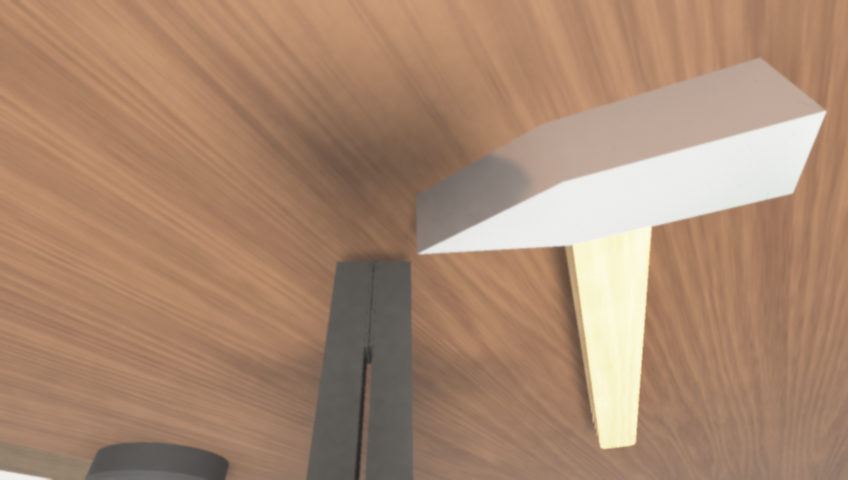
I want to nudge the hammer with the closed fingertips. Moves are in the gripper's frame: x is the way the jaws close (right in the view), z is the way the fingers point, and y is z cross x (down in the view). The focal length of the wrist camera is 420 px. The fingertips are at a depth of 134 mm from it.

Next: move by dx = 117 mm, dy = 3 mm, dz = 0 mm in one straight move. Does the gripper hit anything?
Yes.

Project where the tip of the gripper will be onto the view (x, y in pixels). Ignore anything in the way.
[723, 276]

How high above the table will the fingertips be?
11 mm

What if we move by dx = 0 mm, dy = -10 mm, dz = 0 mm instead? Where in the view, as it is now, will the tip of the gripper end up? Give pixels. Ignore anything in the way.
[373, 250]

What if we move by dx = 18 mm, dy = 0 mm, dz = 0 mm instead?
[431, 271]
